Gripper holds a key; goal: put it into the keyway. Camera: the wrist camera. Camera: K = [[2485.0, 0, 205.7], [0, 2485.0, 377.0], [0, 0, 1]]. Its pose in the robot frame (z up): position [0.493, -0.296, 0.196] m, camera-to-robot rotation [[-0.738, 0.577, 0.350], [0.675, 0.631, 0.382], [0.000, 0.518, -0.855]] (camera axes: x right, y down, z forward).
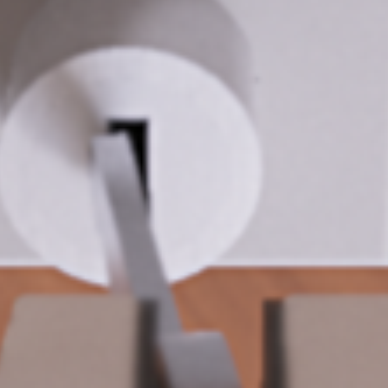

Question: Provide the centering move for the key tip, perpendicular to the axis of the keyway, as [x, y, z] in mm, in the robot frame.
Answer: [-0.8, 1.4, 0.0]
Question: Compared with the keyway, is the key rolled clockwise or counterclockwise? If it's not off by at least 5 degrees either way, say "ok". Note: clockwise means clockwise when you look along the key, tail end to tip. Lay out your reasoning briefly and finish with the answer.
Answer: Across its tip, its midline runs from (87, 167) to (121, 164)
Matched to the keyway, that would run from (87, 167) to (121, 165)
So it's rolled about 1° counterclockwise
Answer: ok
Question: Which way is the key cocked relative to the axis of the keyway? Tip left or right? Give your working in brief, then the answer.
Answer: Tip at (104, 166)
20 mm back along its center line: (146, 319)
If it were straight, that would be at (92, 322)
The difference has a component of 53.6 px right
At about 17.49 px/mm, that's 53.6 / 17.49 = 3.1 mm
Its tail end leans asin(3.1 / 20) = 9° that way, so its tip points left
Answer: Left
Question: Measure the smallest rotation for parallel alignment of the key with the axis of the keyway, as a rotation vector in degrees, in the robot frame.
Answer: [6, 7, 0]
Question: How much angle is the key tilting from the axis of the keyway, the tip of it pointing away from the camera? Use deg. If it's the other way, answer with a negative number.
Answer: 1
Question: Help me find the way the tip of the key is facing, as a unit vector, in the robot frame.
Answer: [0.11, -0.10, -0.99]
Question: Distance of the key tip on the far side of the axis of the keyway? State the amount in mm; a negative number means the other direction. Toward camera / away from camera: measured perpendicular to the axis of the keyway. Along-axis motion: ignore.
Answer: -0.4
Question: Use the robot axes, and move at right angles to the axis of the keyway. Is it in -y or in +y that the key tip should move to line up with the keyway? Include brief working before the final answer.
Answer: Move right ≈ 1.6 mm, along [-0.68, 0.73, 0.00]
Move away from the camera ≈ 0.4 mm, along [0.73, 0.68, 0.00]
y: 1.6 × 0.73 + 0.4 × 0.68 = 1.4 mm
Answer: +y
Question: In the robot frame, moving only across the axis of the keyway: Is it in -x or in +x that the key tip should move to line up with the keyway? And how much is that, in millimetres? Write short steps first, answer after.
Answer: Move right ≈ 1.6 mm, along [-0.68, 0.73, 0.00]
Move away from the camera ≈ 0.4 mm, along [0.73, 0.68, 0.00]
x: 1.6 × -0.68 + 0.4 × 0.73 = -0.8 mm
Answer: -x, 0.8 mm
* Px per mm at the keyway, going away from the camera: 14.0
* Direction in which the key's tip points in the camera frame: [-0.15, -0.51, 0.85]
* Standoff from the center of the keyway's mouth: 0.3 mm
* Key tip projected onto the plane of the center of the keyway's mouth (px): (104, 164)
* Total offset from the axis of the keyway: 1.6 mm
